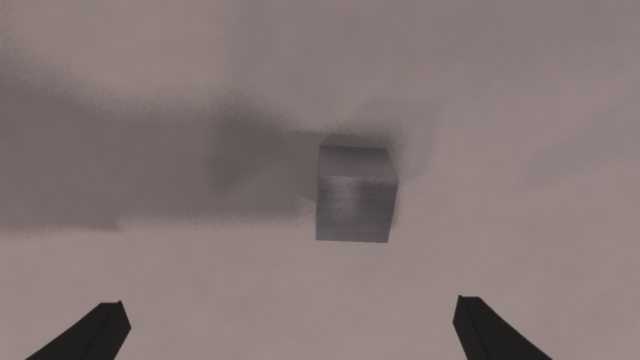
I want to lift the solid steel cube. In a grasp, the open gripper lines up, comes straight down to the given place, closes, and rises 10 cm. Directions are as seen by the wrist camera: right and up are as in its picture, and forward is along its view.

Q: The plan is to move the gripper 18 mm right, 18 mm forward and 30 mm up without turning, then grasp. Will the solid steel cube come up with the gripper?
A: Yes.
